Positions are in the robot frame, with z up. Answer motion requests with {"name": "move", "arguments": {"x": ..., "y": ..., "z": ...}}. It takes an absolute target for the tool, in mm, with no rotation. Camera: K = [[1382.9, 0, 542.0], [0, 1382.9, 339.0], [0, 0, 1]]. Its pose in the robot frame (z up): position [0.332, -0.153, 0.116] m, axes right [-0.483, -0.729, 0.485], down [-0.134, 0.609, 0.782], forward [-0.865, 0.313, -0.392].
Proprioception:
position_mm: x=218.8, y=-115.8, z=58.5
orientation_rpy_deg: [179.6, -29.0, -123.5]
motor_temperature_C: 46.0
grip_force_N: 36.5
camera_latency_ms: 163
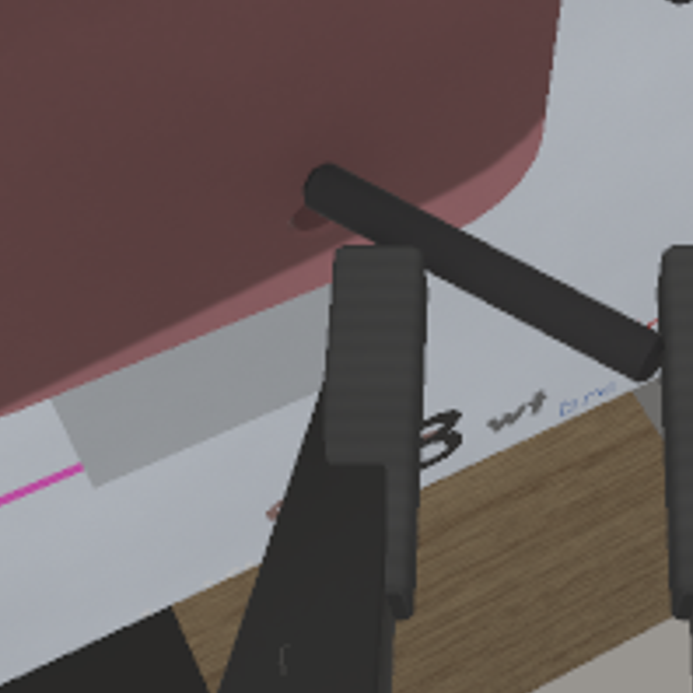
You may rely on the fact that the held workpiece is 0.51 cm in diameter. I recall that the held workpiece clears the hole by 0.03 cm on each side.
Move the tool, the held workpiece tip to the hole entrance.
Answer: {"name": "move", "arguments": {"x": 212.4, "y": -111.3, "z": 57.5}}

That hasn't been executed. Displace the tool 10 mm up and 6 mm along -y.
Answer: {"name": "move", "arguments": {"x": 218.8, "y": -121.8, "z": 68.5}}
